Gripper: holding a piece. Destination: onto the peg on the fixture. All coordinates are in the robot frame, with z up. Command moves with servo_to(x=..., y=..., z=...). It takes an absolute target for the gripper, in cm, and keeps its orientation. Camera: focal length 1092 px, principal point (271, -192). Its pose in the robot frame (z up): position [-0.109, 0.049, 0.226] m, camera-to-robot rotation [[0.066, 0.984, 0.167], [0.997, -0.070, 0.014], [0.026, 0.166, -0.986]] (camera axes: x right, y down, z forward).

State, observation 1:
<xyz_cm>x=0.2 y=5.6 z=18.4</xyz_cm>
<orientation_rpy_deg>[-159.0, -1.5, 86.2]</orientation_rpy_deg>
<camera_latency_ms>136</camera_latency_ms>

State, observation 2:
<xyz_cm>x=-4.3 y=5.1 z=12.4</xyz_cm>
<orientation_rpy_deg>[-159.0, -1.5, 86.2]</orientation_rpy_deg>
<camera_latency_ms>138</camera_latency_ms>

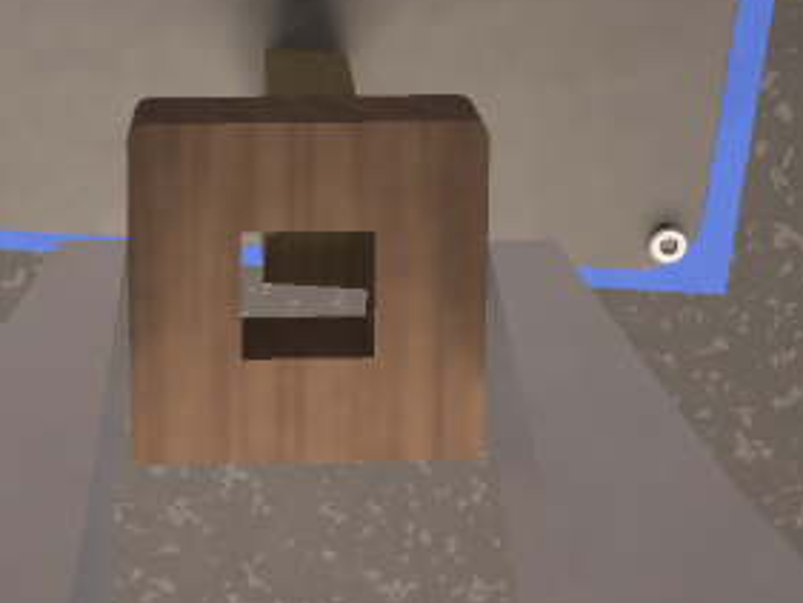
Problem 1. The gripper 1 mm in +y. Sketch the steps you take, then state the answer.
Now at x=-4.3 y=5.1 z=12.4
Move by x=0.0 y=0.1 z=0.0
x: -4.3 + 0.0 = -4.3
y: 5.1 + 0.1 = 5.2
z: 12.4 + 0.0 = 12.4
Answer: servo_to(x=-4.3, y=5.2, z=12.4)
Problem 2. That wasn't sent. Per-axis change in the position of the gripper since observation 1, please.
x=-4.5 y=-0.5 z=-6.0
